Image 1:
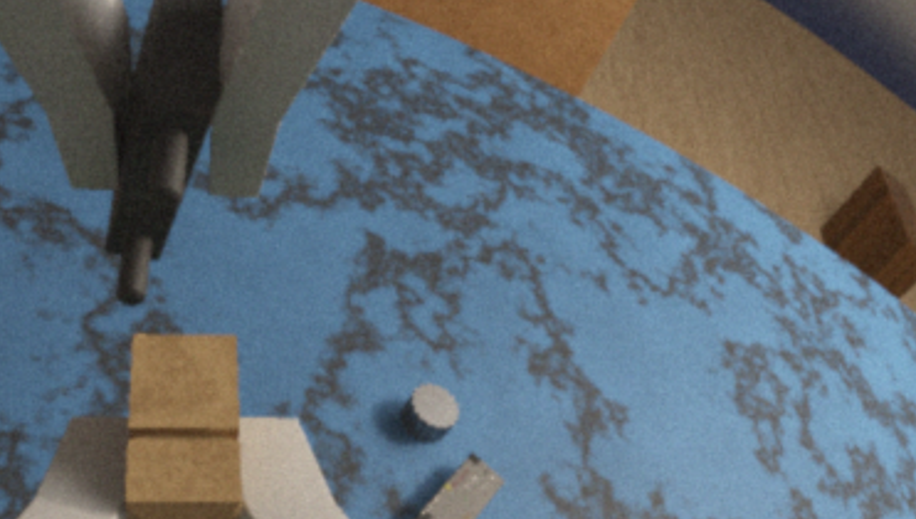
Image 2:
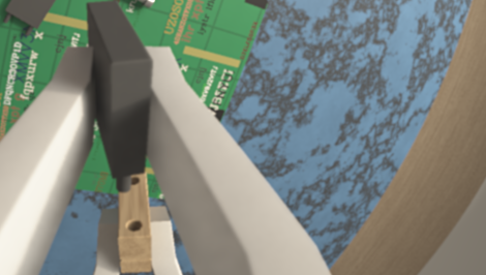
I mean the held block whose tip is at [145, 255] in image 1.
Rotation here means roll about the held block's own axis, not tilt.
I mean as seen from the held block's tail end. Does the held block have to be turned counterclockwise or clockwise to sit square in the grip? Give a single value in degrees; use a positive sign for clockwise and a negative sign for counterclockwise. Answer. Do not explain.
13

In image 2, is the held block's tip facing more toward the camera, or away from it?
away

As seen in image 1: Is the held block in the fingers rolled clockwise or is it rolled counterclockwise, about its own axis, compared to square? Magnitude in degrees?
13 degrees clockwise

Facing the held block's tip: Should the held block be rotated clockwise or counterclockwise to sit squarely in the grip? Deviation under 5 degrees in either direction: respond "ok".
counterclockwise

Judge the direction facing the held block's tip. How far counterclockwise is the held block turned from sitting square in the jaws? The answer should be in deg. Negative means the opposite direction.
-13
